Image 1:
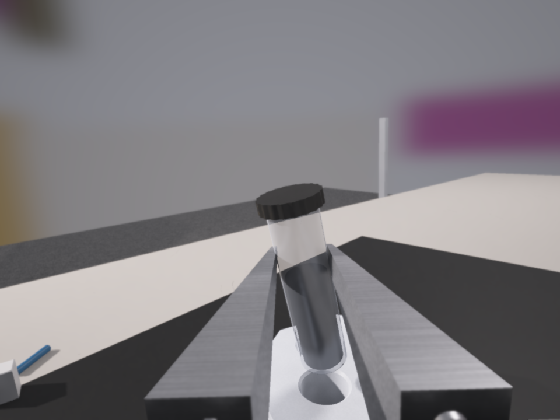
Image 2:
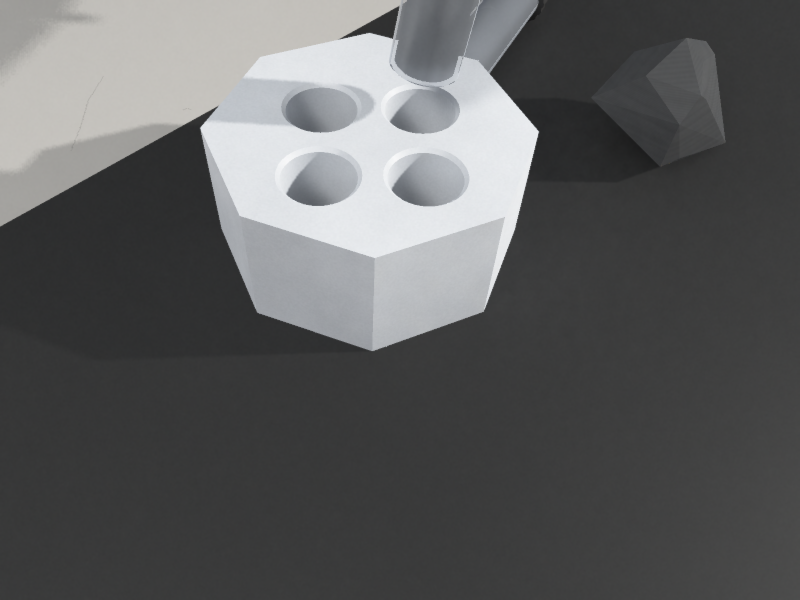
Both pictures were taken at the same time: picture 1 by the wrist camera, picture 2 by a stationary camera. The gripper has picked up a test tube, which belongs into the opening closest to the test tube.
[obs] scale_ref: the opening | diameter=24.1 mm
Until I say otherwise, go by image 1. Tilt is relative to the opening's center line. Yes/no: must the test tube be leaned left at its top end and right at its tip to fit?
no
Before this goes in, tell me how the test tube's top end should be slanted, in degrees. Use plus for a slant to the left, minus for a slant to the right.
-8°
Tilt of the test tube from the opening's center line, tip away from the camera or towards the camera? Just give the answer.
Away
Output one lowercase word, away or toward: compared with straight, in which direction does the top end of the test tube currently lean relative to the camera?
toward
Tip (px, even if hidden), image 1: (323, 357)
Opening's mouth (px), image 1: (324, 384)
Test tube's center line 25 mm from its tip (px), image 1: (314, 314)
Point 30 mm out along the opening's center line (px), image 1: (322, 330)
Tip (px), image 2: (423, 69)
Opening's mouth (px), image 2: (420, 107)
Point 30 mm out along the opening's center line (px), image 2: (427, 27)
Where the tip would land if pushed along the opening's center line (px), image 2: (420, 107)
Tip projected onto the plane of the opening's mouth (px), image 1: (324, 384)
